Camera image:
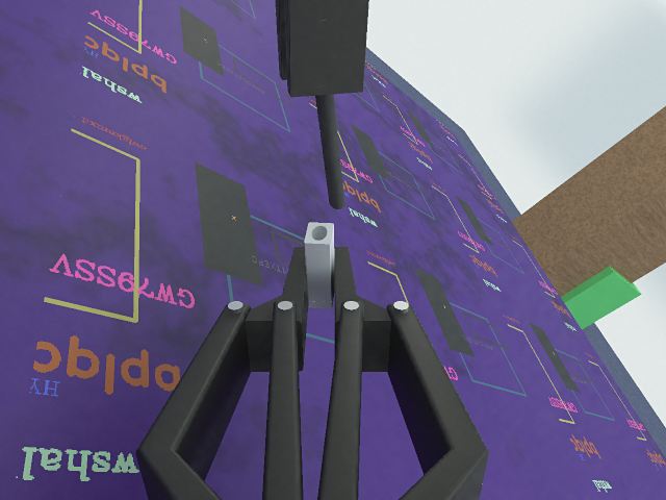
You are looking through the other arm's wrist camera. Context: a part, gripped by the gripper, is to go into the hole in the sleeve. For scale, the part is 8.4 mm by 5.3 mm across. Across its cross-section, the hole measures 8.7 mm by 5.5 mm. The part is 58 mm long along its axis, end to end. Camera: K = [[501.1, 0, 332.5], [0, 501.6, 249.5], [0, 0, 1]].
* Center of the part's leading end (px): (337, 202)
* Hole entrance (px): (319, 232)
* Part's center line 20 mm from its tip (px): (331, 151)
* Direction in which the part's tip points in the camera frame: [0.10, 0.74, 0.67]
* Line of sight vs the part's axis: 53°
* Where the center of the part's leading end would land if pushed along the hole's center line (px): (337, 227)

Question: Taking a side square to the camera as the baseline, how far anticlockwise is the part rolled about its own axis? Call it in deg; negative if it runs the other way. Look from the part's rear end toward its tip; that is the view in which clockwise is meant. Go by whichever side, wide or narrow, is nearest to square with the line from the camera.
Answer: +11

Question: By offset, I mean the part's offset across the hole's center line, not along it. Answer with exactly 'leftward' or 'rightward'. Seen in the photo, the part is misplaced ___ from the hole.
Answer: rightward

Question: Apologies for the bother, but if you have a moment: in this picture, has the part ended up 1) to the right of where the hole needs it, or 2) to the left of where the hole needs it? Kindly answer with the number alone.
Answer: 1

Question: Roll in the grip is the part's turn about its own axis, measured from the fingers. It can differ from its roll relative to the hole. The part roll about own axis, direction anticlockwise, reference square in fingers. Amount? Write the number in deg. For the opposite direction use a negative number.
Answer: 0

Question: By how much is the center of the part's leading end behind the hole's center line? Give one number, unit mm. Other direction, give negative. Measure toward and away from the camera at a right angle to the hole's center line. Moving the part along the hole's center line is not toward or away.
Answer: +3.0

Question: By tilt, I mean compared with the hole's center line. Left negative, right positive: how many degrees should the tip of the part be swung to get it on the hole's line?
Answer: -5°

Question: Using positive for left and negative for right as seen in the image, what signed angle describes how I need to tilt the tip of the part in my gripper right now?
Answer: 5°

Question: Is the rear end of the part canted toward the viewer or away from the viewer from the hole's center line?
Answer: Toward

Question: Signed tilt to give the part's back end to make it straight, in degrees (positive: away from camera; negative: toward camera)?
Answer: +4°

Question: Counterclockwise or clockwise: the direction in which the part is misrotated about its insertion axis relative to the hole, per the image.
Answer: counterclockwise
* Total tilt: 6°
